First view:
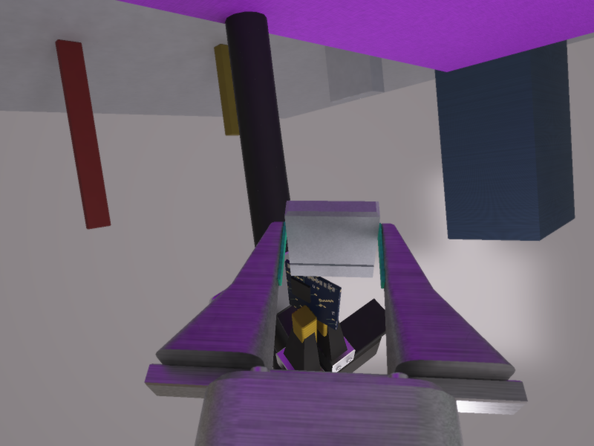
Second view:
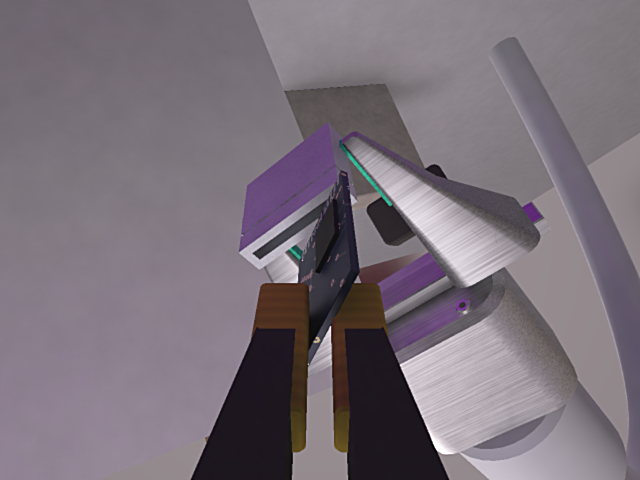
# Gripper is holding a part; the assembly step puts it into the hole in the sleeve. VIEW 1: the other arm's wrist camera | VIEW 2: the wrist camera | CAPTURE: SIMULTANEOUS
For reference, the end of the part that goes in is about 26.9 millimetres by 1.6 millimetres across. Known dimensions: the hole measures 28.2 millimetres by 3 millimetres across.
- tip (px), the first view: [312, 274]
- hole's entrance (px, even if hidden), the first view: [331, 269]
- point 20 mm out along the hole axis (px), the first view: [331, 296]
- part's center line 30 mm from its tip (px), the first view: [312, 305]
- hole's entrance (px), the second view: [296, 227]
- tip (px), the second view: [322, 218]
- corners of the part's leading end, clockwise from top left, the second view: [341, 169], [347, 172], [304, 262], [299, 260]
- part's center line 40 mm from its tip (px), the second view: [322, 326]
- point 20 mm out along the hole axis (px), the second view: [297, 279]
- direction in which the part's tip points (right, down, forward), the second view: [0.00, -0.51, 0.86]
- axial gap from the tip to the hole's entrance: 3.4 mm
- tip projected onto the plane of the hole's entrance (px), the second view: [321, 210]
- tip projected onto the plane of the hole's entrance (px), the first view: [312, 268]

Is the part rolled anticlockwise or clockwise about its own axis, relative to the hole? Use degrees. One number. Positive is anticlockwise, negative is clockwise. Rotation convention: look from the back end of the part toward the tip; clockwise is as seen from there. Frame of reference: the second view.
28

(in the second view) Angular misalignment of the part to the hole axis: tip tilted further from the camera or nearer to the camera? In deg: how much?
further, 7°

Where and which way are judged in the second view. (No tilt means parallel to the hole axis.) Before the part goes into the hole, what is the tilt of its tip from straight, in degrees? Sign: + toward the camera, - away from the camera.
-7°

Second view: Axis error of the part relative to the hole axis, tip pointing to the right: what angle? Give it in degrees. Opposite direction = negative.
3

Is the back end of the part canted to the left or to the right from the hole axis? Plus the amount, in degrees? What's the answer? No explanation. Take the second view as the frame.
left, 3°

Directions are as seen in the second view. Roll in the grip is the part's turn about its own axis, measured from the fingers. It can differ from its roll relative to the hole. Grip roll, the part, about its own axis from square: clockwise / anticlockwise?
clockwise

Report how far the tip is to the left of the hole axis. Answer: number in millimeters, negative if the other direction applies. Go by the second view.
-6.5

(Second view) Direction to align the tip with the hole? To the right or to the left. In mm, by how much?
left, 6.5 mm

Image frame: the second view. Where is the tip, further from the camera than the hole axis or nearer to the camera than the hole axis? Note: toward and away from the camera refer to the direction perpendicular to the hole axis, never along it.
nearer
